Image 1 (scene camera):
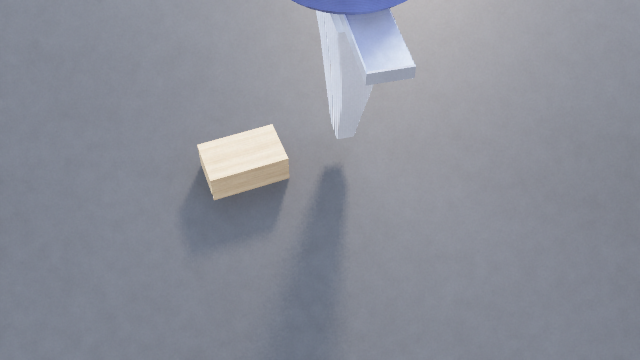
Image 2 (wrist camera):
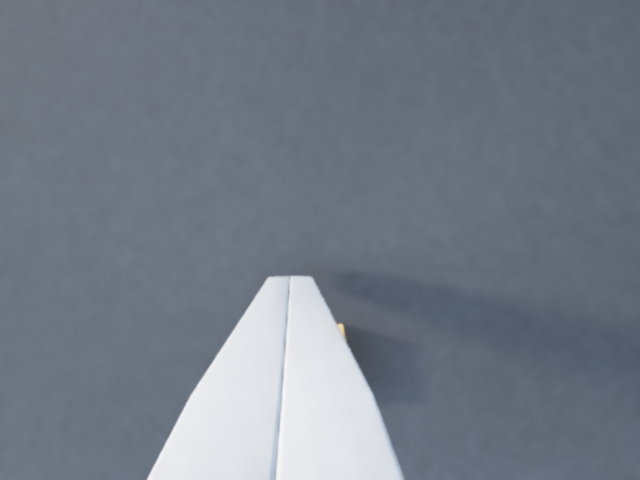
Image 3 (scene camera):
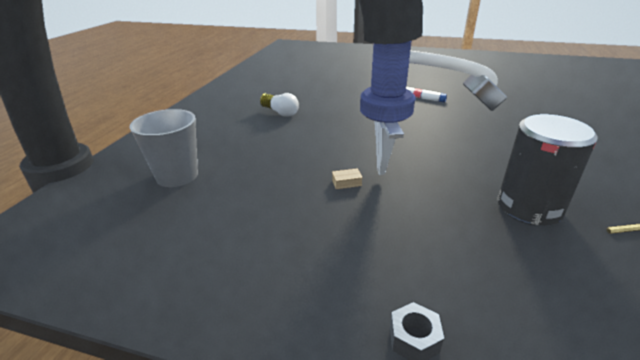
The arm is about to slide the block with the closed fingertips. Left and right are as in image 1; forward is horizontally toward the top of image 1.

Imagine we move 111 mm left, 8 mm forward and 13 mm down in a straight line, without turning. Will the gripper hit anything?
Yes.
